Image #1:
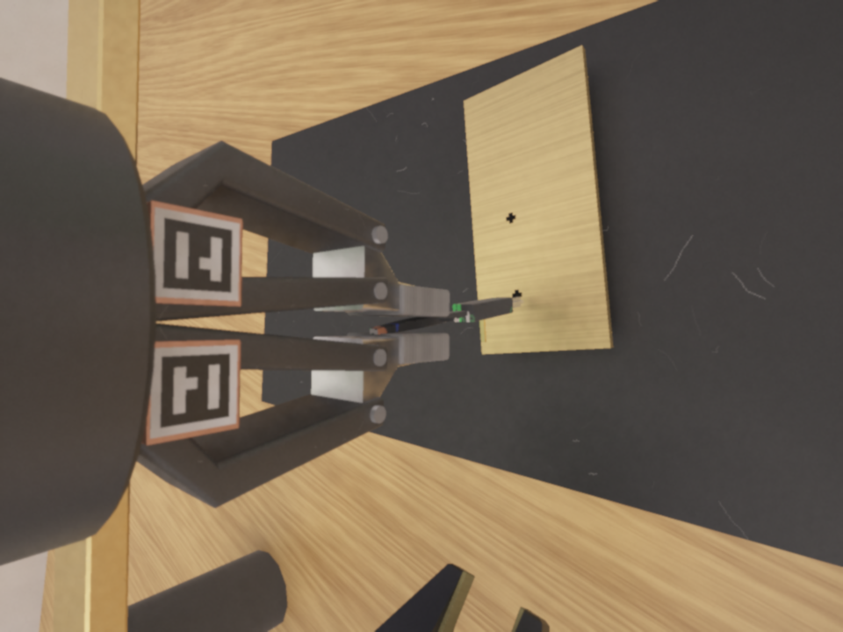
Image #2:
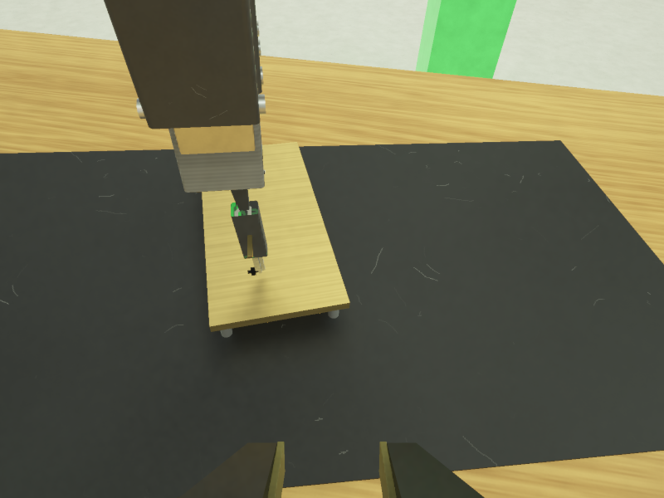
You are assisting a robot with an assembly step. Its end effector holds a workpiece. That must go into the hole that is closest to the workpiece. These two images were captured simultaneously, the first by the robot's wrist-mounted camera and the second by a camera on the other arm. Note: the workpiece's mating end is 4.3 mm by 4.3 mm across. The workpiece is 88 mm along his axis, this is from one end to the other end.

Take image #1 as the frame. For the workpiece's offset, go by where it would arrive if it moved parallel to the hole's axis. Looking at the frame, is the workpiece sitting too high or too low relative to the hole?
Too low
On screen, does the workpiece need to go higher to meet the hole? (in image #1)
Yes
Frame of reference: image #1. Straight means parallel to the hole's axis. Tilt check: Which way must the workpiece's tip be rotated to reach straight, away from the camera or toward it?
The tip must be rotated 3° away from the camera.
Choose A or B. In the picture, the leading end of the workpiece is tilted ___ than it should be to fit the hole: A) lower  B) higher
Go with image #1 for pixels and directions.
B
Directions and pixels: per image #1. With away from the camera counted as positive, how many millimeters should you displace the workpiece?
3.9 mm
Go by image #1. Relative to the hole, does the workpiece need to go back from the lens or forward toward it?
Back from the lens, 3.9 mm.
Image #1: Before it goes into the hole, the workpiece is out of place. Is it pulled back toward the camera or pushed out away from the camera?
Pulled back
